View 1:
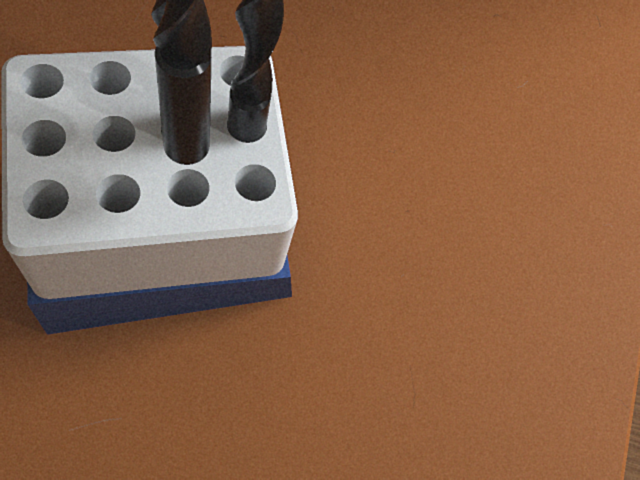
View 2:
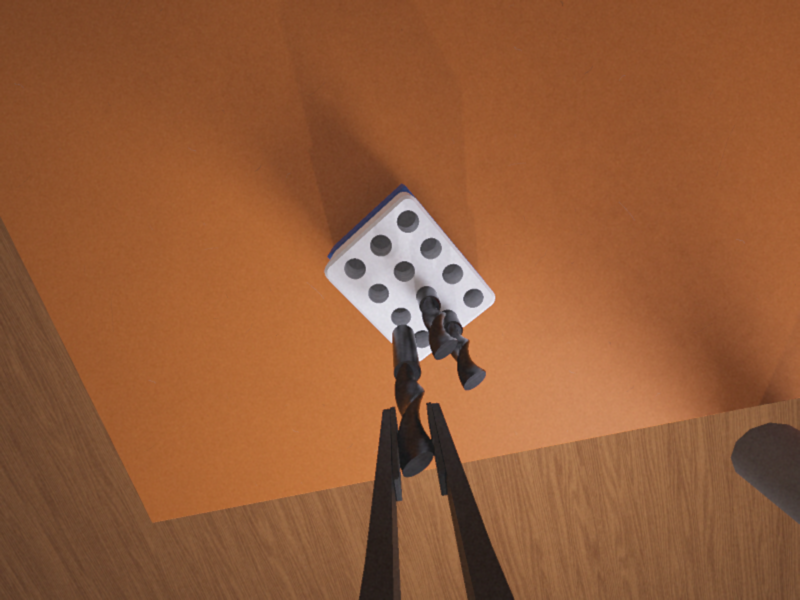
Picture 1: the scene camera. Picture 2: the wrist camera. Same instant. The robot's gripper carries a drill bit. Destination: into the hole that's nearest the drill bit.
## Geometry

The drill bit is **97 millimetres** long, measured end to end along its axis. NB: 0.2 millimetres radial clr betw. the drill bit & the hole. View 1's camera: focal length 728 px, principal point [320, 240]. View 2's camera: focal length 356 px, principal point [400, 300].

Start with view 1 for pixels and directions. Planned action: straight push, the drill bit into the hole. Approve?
Yes. It's lined up and straight, so slide it straight in.
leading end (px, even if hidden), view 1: [186, 146]
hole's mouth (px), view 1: [188, 187]
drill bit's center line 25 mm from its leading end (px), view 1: [184, 96]
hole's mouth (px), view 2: [401, 317]
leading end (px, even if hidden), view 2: [403, 333]
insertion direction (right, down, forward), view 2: [-0.04, -0.33, 0.94]
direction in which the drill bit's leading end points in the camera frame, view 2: [-0.04, -0.33, 0.94]
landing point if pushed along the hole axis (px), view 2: [400, 316]
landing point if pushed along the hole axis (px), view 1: [188, 187]
